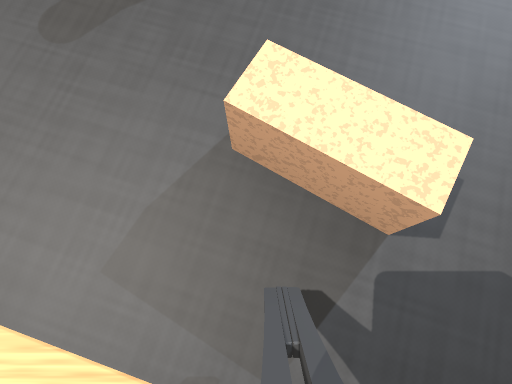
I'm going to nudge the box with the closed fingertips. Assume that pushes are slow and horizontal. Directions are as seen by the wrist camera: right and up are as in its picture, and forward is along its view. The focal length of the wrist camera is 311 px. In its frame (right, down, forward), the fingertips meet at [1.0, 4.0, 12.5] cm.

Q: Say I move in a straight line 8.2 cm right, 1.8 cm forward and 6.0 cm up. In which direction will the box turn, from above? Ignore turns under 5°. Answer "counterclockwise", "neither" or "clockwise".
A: counterclockwise
